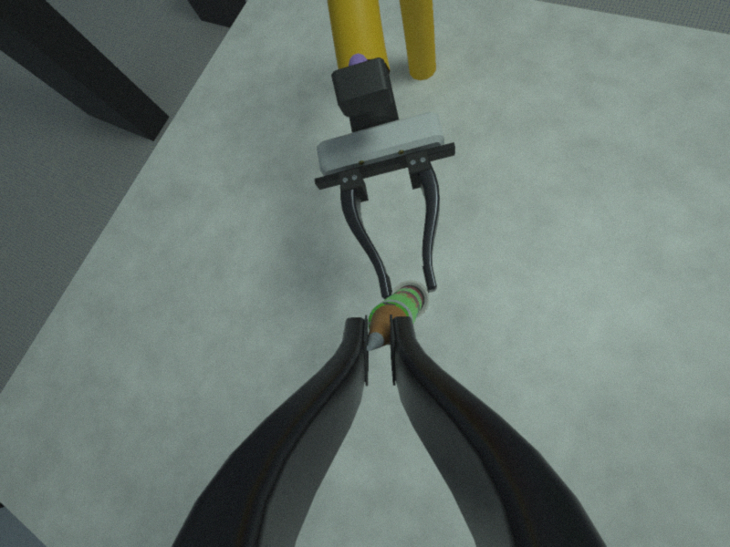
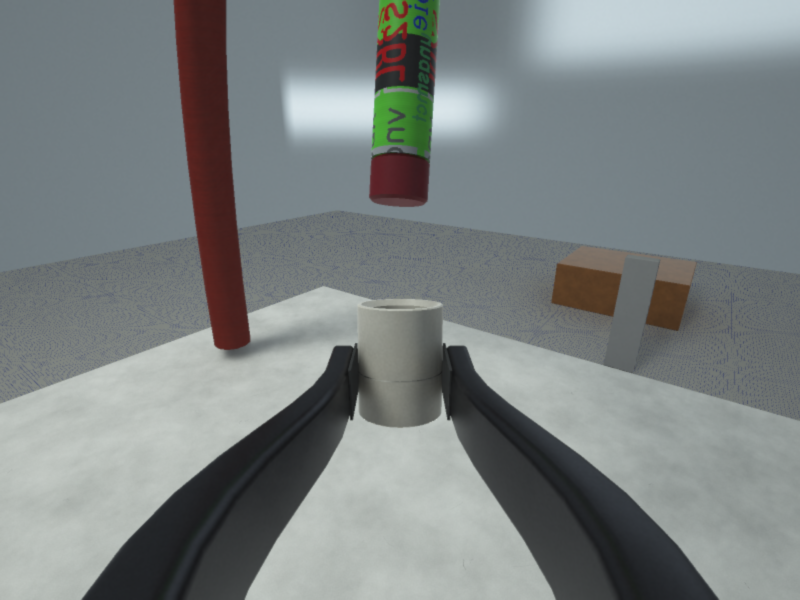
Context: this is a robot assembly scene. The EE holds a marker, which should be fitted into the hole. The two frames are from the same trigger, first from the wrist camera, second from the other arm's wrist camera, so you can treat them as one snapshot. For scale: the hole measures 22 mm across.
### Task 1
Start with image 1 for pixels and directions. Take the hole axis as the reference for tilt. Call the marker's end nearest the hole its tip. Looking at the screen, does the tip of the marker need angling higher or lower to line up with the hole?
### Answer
Lower

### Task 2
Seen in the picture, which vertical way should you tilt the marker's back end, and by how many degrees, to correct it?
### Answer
Up, 3°

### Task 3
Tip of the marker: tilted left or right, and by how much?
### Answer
Right by 3°

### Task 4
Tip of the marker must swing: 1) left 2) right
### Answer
1

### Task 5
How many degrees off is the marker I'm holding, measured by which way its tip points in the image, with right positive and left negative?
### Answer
3°

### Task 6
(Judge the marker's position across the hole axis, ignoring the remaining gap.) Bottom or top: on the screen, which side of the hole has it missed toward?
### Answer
top

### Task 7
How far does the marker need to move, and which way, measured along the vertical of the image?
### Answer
1.2 mm toward the bottom

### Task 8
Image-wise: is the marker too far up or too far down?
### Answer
Too far up
